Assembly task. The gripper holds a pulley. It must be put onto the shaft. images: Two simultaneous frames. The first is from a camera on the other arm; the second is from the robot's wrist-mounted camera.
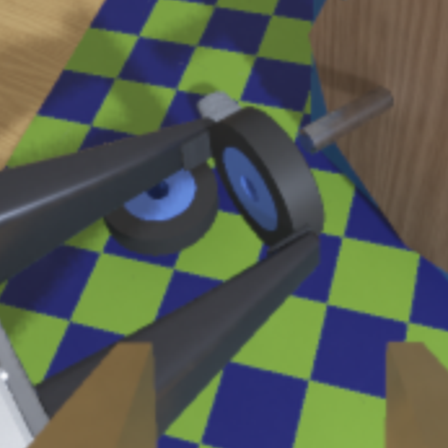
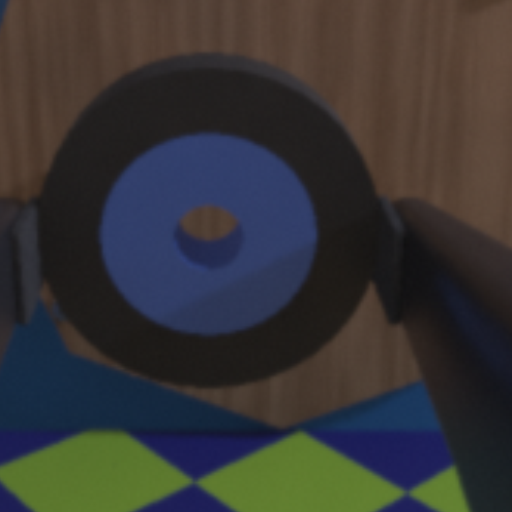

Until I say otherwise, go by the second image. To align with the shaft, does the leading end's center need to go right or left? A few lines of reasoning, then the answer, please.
Leading end at (208, 210), shaft at (184, 176)
Gap along the axis ≈ 13.3 mm
Pushed straight on, it lands at (208, 184)
Its miss has a component of 24.4 px right
Scale that way ≈ 5.87 px/mm
Offset = 24.4 / 5.87 = 4.2 mm
=> left
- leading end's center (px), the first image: (280, 171)
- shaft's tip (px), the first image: (304, 143)
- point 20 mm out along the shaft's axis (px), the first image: (257, 170)
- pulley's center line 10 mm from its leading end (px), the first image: (256, 185)
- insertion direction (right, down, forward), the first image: [0.82, -0.43, 0.38]
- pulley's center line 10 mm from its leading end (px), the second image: (208, 232)
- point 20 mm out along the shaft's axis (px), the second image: (181, 215)
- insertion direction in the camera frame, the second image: [0.00, -0.37, 0.93]
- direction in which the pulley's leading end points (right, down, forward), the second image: [0.00, -0.37, 0.93]
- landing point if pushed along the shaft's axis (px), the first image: (311, 153)
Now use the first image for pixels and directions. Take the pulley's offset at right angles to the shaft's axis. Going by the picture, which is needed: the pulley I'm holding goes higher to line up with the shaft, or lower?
higher
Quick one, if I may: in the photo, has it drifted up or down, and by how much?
Down, 4.2 mm
